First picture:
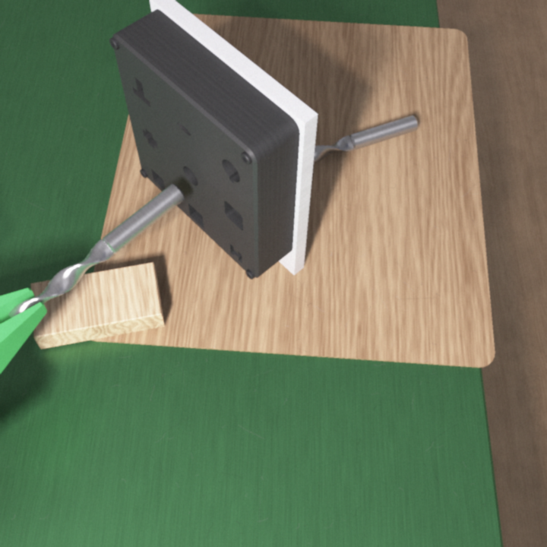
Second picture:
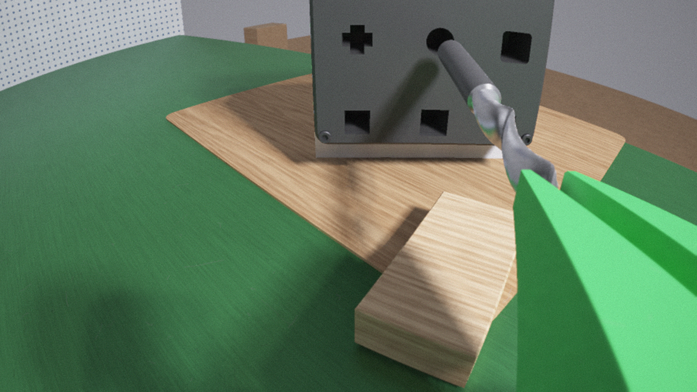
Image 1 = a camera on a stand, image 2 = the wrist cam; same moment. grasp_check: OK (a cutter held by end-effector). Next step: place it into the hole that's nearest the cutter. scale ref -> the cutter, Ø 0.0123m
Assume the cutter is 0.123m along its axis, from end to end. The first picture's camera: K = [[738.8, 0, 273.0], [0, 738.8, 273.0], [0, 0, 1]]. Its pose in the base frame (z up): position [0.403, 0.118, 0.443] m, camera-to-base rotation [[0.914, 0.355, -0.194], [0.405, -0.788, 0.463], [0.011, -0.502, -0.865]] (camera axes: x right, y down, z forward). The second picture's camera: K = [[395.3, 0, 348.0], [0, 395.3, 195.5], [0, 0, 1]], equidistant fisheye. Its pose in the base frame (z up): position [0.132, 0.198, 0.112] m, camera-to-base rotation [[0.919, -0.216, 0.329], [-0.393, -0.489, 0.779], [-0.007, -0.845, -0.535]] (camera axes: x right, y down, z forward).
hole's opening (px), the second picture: [440, 41]
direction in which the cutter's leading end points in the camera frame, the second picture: [0.00, -0.62, 0.79]
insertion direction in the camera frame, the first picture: [0.73, -0.58, 0.35]
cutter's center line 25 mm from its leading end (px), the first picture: [147, 215]
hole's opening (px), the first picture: [190, 176]
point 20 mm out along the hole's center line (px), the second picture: [450, 49]
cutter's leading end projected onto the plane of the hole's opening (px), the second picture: [444, 47]
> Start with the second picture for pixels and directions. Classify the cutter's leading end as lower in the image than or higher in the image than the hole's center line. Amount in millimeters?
2.7 mm lower
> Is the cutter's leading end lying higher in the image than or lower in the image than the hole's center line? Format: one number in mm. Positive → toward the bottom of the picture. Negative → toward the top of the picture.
2.7
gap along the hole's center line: 11.2 mm
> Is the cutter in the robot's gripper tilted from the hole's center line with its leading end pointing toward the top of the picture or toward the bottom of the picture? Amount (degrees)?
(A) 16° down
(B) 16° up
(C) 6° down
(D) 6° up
D
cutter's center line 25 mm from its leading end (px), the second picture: [463, 70]
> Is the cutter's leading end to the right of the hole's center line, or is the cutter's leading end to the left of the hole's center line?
right
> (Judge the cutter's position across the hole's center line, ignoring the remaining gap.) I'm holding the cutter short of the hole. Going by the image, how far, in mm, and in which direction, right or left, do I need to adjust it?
2.4 mm, left
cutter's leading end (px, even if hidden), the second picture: [450, 51]
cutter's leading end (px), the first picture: [179, 190]
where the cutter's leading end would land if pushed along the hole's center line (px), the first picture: [193, 180]
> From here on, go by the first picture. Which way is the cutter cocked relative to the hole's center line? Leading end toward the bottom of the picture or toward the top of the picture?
up
